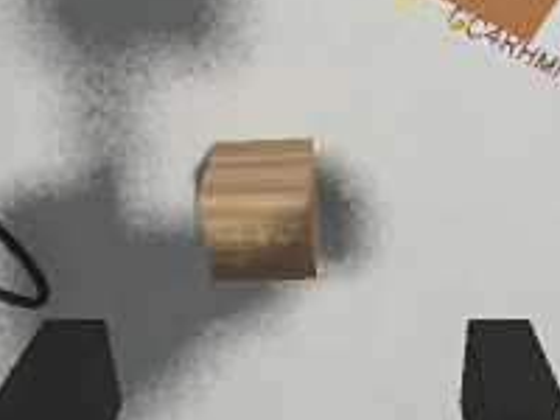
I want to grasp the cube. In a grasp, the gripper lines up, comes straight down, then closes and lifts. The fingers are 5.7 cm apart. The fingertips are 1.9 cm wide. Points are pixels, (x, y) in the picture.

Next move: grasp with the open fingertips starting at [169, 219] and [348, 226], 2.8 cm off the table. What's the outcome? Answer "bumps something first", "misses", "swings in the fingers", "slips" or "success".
success
